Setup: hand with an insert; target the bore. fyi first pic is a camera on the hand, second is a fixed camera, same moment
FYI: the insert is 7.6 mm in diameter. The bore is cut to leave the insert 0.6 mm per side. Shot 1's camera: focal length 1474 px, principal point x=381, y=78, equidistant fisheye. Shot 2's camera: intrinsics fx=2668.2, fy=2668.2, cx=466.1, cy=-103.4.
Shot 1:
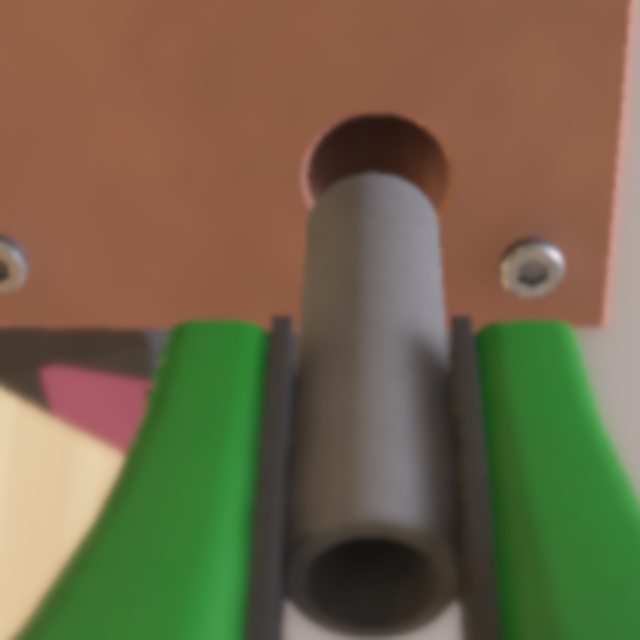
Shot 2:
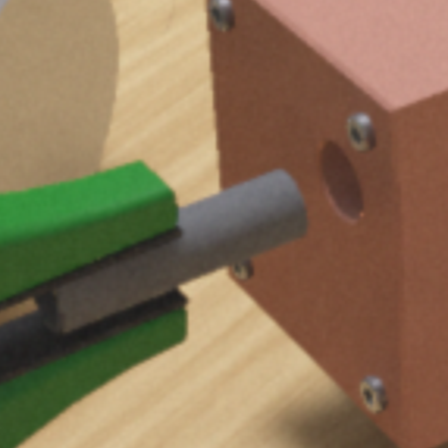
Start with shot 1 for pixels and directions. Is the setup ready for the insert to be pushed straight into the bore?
Yes. It's lined up and straight, so slide it straight in.
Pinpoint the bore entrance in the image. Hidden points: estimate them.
x=378, y=179
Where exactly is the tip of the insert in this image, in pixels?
x=372, y=231
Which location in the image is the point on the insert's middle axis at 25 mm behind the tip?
x=372, y=530
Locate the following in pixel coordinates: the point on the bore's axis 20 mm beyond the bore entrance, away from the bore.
x=379, y=377
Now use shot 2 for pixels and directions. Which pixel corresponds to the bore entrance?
x=339, y=181
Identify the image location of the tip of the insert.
x=289, y=203
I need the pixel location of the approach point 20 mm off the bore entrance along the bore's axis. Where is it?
x=172, y=246
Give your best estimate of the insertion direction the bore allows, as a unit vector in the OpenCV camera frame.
[0.83, -0.28, 0.48]
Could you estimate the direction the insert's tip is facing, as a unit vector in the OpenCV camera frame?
[0.83, -0.28, 0.48]
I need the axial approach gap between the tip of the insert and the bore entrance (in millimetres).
6.1 mm
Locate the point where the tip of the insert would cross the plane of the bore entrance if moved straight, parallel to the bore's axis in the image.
x=339, y=184
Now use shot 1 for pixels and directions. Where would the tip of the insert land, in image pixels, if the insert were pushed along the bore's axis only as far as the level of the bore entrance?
x=372, y=179
